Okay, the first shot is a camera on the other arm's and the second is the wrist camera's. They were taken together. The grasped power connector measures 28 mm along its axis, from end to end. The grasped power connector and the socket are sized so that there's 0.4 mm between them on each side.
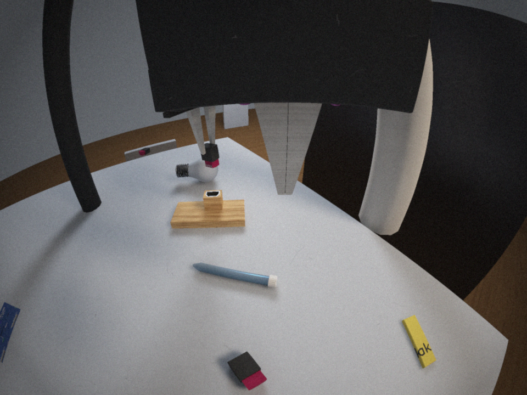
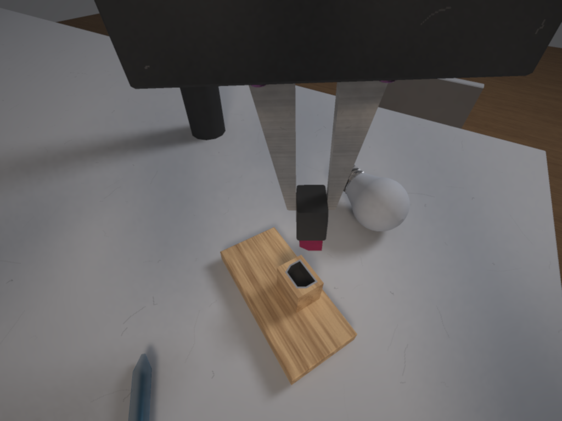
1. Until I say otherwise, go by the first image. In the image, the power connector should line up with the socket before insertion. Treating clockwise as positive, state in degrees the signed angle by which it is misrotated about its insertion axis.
+33°
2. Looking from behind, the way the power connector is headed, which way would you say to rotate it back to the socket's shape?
Counterclockwise.
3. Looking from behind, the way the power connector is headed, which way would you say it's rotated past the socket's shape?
Clockwise.
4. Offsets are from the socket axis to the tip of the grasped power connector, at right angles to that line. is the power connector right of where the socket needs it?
yes
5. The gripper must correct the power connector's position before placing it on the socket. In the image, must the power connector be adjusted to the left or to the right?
To the left
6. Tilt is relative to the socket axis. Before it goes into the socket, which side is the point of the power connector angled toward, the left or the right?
It's angled toward the right.
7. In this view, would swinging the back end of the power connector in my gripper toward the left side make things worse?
Yes
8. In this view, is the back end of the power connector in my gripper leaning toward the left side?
Yes
